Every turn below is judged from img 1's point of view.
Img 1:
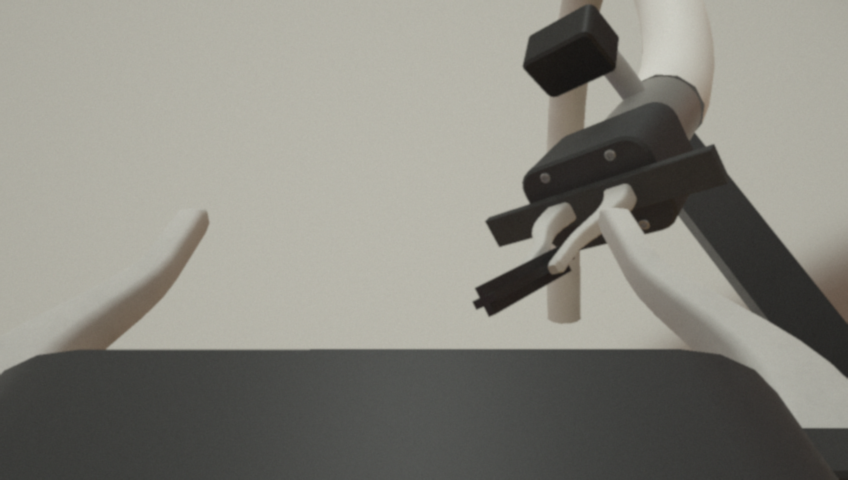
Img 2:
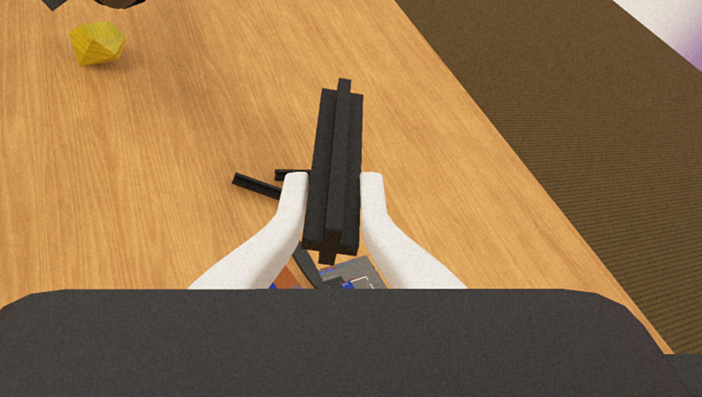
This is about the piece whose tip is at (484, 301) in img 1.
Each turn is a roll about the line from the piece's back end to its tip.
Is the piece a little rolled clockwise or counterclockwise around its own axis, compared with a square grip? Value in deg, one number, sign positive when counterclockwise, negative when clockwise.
10
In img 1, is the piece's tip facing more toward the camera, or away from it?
Toward
